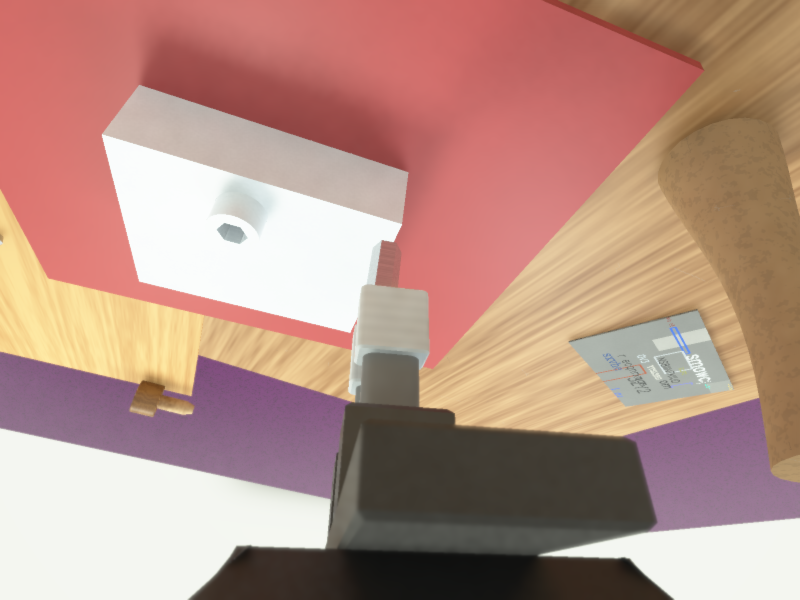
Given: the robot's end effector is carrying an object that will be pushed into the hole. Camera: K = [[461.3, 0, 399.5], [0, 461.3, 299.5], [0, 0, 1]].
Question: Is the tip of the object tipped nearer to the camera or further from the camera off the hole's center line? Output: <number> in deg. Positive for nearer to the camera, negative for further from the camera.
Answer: -5
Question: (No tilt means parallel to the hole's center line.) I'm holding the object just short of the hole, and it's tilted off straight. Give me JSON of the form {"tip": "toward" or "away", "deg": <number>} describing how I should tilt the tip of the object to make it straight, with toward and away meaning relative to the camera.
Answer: {"tip": "toward", "deg": 5}
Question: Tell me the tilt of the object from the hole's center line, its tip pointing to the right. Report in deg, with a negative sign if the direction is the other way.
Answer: +1
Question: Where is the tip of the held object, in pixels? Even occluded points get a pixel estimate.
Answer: (387, 249)
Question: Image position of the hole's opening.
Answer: (232, 233)
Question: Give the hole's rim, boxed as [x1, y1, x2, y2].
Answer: [217, 223, 247, 243]
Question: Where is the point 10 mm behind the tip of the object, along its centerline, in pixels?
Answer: (383, 276)
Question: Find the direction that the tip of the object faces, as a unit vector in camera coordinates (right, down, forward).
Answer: [0.08, -0.76, 0.64]
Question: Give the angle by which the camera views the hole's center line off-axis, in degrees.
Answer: 53
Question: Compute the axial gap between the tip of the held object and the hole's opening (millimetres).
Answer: 1.3
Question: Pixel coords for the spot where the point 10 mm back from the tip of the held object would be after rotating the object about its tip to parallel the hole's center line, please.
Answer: (383, 278)
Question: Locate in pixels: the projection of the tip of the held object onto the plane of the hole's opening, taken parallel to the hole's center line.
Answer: (387, 245)
